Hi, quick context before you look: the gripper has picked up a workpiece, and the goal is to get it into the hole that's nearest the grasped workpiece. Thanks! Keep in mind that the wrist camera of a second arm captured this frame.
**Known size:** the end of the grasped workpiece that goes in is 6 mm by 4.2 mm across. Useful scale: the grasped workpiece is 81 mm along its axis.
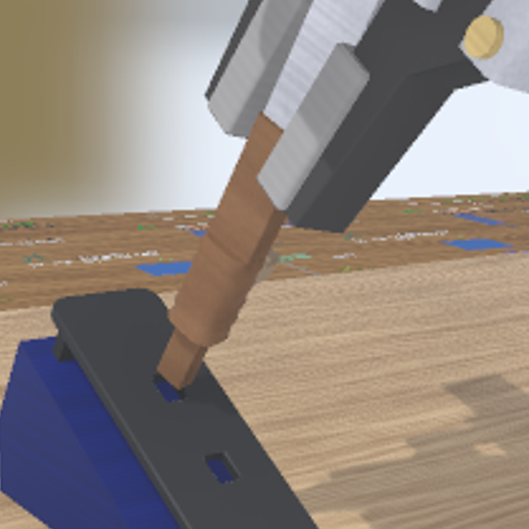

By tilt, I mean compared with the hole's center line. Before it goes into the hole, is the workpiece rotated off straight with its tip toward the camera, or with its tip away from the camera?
It's rotated with its tip toward the camera.
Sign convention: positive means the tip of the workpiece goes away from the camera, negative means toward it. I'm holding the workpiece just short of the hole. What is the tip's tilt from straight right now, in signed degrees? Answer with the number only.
-2.5
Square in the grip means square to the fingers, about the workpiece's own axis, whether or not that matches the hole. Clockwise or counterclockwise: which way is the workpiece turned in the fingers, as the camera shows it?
counterclockwise
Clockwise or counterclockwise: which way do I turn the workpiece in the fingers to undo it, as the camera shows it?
clockwise
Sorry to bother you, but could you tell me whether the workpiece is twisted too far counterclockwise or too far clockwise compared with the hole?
Counterclockwise
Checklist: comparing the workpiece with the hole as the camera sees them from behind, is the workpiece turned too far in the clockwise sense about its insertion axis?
No
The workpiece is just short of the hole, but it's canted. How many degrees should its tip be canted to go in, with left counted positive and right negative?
-1.5°
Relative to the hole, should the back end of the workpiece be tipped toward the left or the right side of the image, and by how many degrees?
Toward the left side, 1.5 degrees
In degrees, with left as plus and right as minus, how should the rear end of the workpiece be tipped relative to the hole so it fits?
+1.5°
